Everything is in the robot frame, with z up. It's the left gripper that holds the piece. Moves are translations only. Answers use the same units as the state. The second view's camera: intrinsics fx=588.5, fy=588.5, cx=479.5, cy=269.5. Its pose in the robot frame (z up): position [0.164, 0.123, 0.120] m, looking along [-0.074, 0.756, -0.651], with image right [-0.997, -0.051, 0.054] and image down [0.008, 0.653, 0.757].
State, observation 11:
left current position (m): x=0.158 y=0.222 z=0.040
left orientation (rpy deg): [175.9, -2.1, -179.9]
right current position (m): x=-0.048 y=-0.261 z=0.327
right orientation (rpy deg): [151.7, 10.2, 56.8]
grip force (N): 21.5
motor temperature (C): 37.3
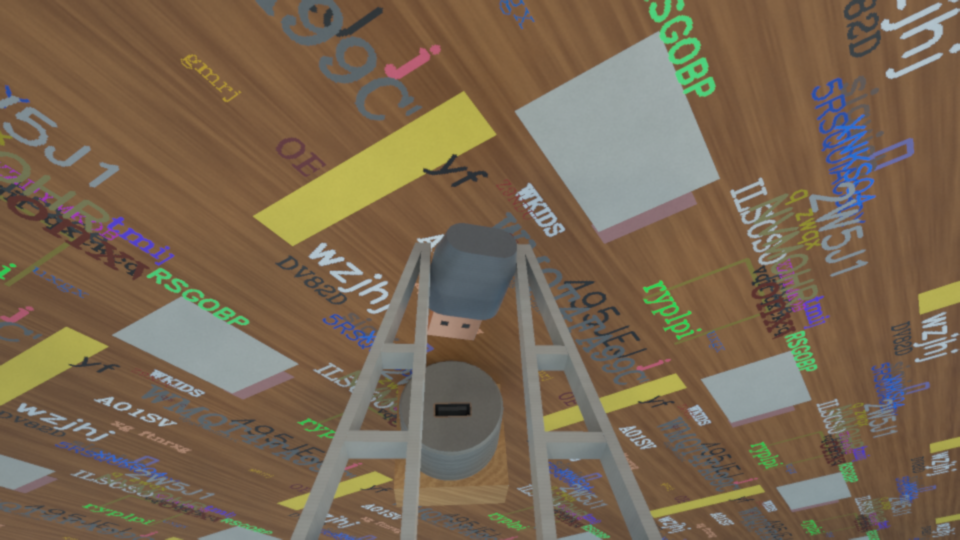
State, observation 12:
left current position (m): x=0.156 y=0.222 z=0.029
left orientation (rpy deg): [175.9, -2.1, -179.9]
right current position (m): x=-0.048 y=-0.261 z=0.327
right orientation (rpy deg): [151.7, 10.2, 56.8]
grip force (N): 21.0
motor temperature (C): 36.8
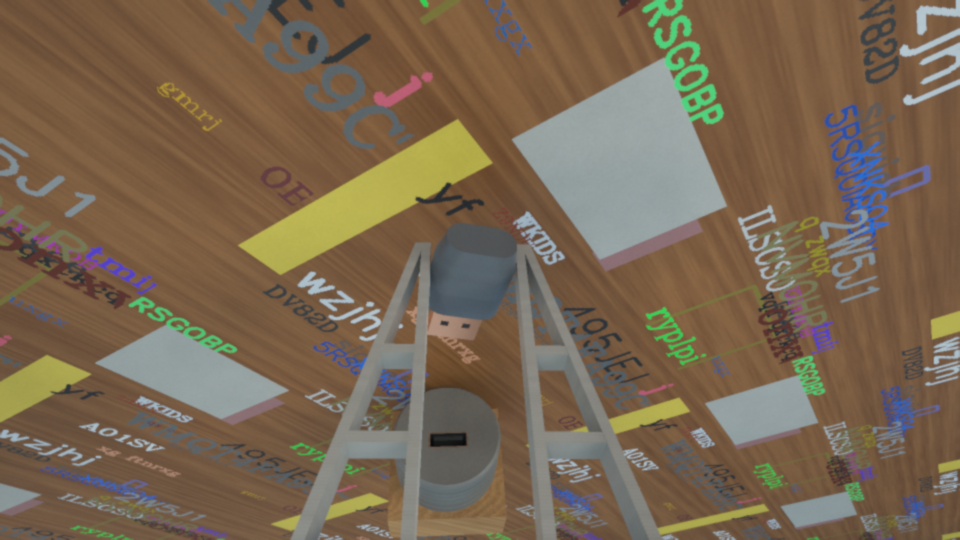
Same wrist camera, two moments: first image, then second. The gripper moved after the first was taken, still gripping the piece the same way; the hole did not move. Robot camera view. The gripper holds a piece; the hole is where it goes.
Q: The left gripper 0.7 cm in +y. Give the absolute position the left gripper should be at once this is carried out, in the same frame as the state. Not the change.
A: x=0.156 y=0.229 z=0.029

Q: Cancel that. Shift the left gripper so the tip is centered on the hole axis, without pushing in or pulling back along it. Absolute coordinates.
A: x=0.156 y=0.222 z=0.029
